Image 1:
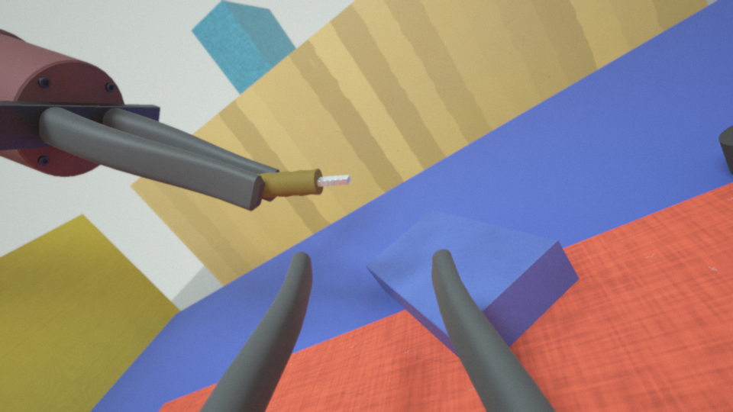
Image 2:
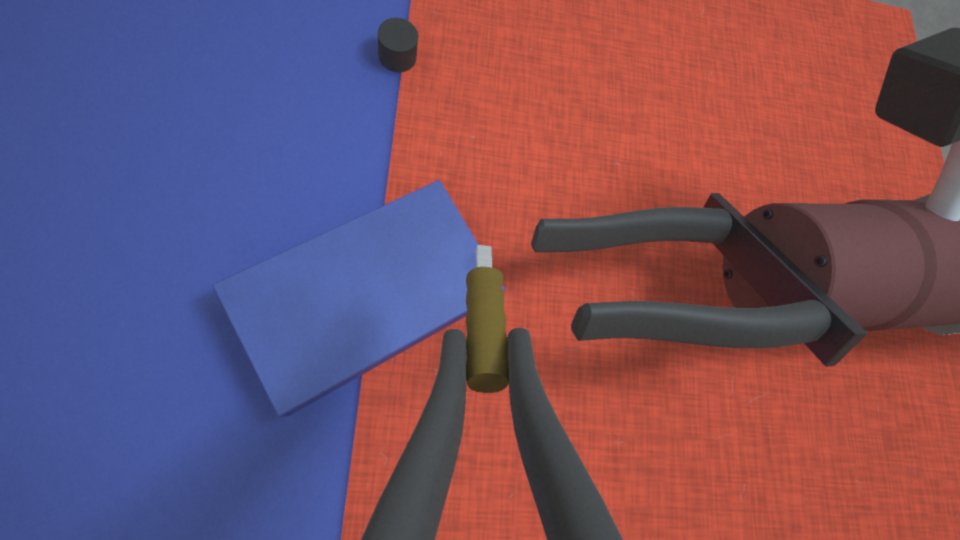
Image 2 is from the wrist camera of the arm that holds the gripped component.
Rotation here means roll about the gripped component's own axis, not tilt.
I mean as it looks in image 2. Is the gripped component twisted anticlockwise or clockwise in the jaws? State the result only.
Clockwise

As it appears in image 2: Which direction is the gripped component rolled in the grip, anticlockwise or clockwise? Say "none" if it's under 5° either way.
Clockwise
